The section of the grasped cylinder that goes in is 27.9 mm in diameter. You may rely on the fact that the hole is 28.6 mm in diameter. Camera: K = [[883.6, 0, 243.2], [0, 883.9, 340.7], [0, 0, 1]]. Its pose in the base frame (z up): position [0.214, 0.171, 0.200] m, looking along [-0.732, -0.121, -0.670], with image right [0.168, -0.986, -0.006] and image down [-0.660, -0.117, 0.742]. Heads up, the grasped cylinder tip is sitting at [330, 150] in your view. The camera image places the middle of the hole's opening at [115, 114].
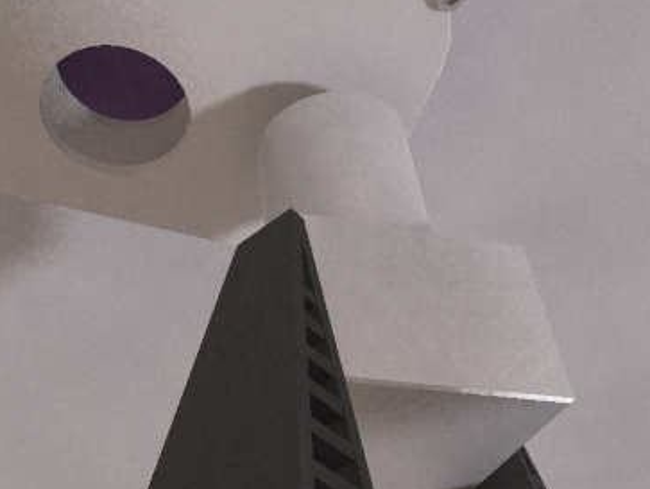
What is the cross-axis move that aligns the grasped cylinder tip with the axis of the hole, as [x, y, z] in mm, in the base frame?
[-3.7, 40.5, 0.0]
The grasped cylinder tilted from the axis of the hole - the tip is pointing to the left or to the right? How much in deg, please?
left, 5°
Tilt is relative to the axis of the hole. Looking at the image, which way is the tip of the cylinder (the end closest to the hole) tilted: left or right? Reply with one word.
left
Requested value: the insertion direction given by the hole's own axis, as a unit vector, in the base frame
[0.00, 0.00, -1.00]
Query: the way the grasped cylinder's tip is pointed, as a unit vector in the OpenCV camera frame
[-0.08, -0.82, 0.57]
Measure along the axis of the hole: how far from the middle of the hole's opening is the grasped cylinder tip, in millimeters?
7.0 mm
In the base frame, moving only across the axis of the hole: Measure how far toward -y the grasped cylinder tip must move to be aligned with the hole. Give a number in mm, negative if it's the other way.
-40.5
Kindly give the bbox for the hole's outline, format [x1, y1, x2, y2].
[39, 45, 190, 174]
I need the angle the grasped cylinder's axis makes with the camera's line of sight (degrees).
44°
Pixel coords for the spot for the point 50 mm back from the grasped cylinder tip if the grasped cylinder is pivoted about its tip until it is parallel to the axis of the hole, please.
[350, 352]
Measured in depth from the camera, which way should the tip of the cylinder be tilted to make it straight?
Away from the camera
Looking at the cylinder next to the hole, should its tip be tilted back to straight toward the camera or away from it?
Its tip should be tilted back away from the camera.
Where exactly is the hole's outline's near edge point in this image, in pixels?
[110, 45]
